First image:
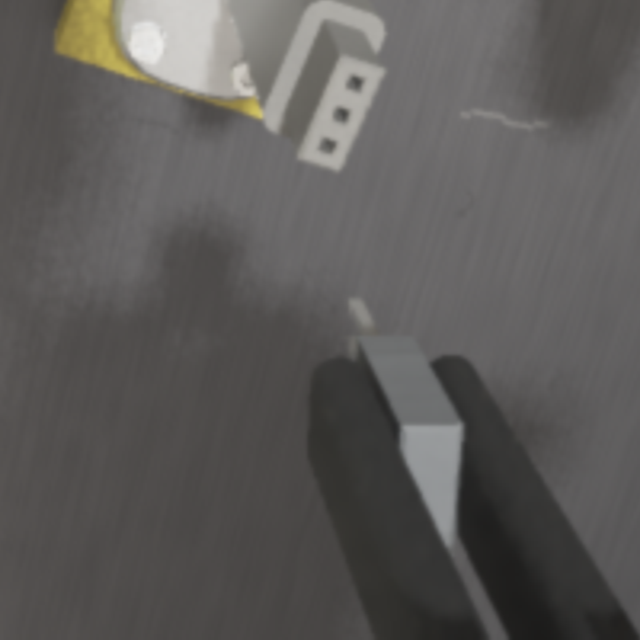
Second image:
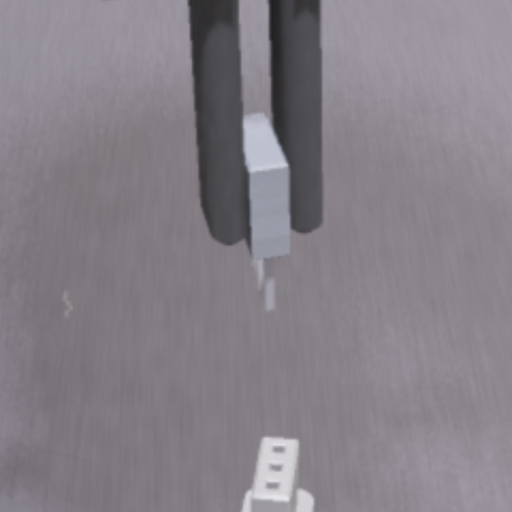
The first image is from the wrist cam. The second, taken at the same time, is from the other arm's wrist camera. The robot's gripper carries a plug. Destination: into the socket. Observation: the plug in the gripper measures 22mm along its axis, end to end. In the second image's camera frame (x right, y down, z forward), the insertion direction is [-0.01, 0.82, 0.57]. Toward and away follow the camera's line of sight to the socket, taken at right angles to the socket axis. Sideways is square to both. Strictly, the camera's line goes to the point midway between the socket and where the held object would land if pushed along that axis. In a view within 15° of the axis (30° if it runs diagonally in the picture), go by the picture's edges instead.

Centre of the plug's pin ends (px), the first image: (352, 340)
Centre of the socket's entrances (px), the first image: (341, 116)
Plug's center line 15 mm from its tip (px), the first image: (402, 444)
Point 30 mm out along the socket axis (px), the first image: (417, 291)
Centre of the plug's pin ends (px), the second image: (263, 290)
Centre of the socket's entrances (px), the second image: (275, 466)
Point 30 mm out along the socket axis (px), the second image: (279, 253)
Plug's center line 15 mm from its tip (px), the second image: (259, 187)
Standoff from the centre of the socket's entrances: 16.3 mm
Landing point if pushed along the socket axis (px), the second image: (261, 398)
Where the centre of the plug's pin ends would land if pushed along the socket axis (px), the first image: (319, 242)

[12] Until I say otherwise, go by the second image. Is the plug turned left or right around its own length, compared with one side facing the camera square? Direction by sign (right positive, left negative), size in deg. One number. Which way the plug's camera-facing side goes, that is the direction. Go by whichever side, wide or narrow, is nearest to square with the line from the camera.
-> +11

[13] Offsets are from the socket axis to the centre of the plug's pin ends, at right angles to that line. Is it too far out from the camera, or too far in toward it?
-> Too far out from the camera, 13.7 mm.

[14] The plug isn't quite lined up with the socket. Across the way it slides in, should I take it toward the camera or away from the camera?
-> toward

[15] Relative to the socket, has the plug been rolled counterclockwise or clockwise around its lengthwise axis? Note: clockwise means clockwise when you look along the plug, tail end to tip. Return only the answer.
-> Counterclockwise

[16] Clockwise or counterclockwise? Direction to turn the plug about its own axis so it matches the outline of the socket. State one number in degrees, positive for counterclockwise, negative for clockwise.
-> -19
